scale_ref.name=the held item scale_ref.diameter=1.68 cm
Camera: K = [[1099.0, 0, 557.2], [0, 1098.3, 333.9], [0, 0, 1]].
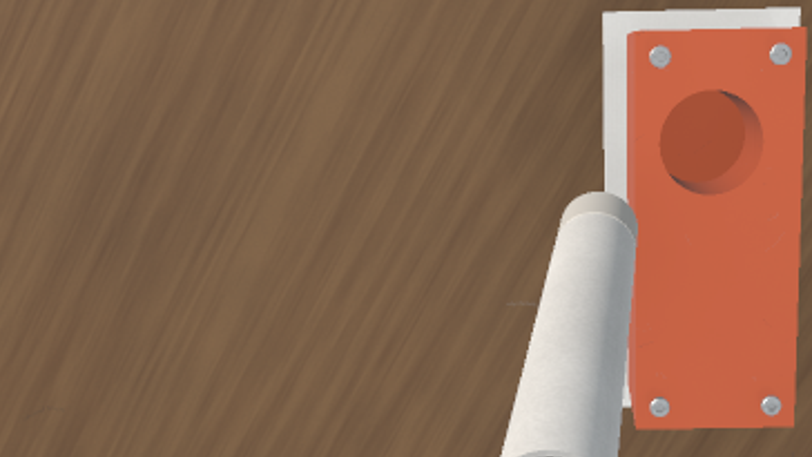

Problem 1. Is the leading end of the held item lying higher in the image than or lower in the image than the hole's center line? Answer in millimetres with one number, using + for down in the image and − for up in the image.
+17.6

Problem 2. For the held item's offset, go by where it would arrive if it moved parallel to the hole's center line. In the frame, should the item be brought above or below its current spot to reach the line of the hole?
Above

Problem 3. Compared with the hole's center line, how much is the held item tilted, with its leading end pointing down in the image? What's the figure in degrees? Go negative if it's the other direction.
-14

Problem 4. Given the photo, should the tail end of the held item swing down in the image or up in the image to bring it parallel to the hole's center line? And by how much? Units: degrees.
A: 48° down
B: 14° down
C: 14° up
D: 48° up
C

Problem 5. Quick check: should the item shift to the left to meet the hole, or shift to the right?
It should shift to the right.

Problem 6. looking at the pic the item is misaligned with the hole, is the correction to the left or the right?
to the right

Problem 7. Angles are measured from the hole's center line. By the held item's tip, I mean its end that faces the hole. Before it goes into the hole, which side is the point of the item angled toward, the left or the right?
It's angled toward the right.

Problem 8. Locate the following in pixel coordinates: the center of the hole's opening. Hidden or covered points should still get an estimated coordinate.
(711, 143)

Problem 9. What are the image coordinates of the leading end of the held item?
(599, 226)

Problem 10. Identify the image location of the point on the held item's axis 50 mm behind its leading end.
(581, 332)

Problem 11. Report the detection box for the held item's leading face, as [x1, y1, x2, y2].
[565, 194, 633, 257]

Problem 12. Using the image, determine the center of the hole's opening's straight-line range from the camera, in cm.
24.5 cm

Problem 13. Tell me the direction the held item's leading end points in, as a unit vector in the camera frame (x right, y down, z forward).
[0.10, -0.47, 0.88]

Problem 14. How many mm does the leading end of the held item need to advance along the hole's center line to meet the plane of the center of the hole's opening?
Unclear when looking along the axis: roughly 0 to 17 mm. A look from the side would help.

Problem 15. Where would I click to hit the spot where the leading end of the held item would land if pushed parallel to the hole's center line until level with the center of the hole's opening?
(598, 223)

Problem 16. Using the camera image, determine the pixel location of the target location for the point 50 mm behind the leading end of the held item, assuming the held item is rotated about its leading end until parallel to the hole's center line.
(606, 268)

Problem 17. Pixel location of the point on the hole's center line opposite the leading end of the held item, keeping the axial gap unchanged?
(714, 144)

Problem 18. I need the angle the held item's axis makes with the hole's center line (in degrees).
15°
